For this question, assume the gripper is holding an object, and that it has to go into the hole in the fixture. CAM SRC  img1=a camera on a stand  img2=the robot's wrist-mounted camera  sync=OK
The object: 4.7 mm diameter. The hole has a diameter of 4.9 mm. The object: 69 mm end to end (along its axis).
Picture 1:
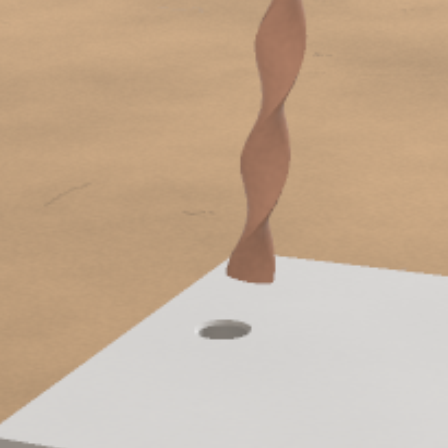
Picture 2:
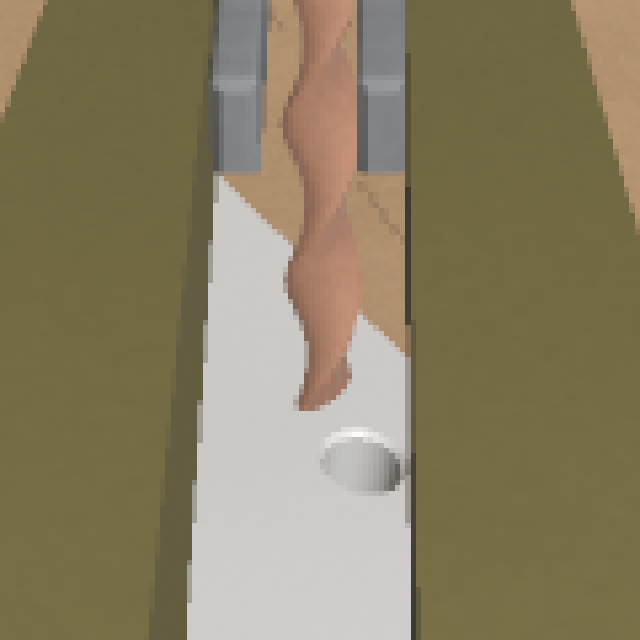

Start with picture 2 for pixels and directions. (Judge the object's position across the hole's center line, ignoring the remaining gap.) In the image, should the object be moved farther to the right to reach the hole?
Yes

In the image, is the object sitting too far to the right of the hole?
No

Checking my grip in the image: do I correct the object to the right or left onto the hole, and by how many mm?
Right, 3 mm

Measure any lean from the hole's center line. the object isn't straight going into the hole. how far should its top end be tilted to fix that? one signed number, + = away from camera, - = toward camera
+4°

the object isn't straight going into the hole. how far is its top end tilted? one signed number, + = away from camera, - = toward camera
-4°

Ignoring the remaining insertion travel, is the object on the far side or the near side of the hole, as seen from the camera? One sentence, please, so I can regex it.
It is on the near side.

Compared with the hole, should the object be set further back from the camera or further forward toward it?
Further back

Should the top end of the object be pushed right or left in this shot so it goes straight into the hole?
Right.

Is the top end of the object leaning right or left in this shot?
Left.
